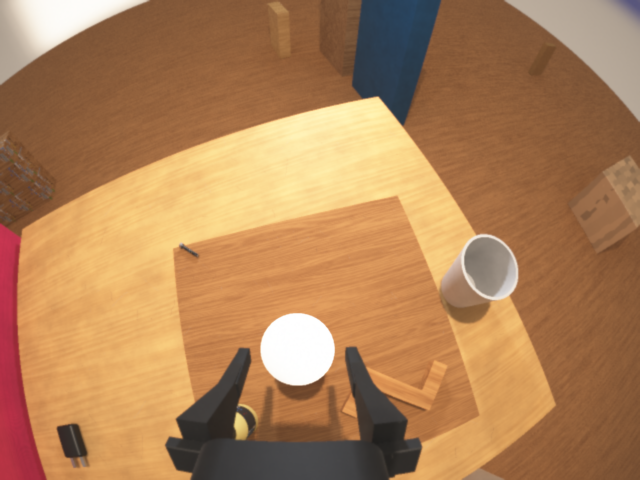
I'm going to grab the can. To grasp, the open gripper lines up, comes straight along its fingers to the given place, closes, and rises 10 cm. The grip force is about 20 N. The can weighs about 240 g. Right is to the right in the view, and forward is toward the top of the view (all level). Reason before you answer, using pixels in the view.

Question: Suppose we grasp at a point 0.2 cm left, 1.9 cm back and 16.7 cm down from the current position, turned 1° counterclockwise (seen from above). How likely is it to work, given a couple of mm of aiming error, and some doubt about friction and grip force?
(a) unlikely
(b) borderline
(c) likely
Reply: Open fingertips: (278, 379) and (328, 378)
Their height above the table: 1.0 cm
Way in: clear.
The fingers overlap it by 0.7 cm from their tips.
They meet a corner or a slope.
That's too steep for friction to hold.
Answer: a
